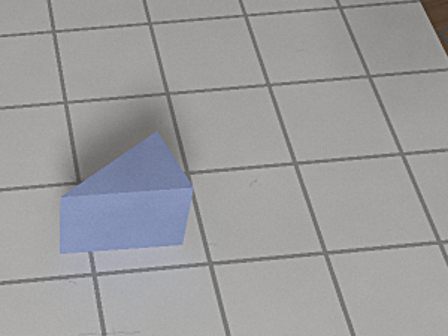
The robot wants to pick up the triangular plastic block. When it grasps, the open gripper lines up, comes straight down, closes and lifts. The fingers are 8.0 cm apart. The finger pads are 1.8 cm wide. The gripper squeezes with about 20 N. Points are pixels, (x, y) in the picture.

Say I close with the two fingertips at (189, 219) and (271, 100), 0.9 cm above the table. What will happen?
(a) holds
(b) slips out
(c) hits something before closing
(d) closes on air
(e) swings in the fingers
c
